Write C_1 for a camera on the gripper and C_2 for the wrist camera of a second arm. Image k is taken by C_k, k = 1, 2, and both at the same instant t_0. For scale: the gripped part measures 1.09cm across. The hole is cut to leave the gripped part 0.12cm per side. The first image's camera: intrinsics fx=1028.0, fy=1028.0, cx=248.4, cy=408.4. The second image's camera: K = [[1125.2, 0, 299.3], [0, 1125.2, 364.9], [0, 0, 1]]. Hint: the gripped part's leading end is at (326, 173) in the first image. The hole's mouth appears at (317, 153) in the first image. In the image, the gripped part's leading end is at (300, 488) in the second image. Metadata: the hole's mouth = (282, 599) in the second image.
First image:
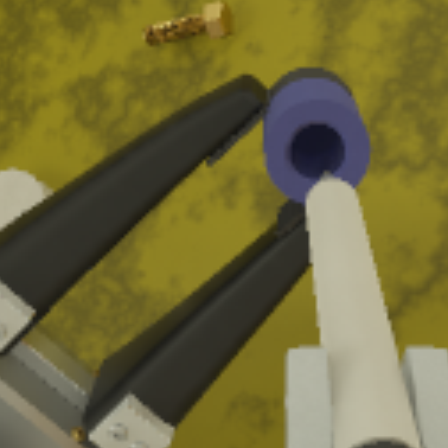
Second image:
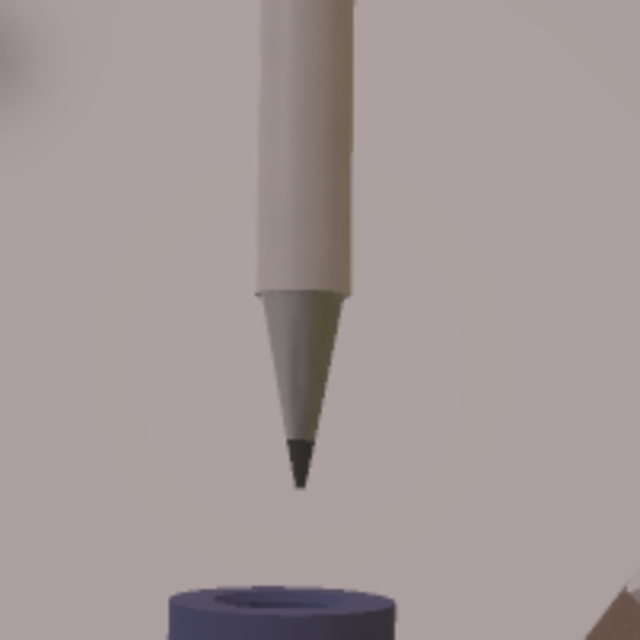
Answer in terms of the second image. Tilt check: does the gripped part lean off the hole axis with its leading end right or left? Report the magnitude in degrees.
0 degrees
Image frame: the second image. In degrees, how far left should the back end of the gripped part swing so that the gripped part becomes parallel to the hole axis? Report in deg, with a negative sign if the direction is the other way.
0
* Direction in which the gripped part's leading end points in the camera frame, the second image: [-0.01, 1.00, -0.07]
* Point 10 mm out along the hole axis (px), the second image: (284, 508)
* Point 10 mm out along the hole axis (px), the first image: (319, 165)
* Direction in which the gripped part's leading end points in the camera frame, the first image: [0.01, -0.50, 0.87]
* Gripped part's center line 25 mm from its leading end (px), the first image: (333, 210)
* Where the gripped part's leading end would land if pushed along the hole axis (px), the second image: (298, 599)
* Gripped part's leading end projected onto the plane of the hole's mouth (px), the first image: (323, 158)
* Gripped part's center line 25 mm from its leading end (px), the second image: (303, 266)
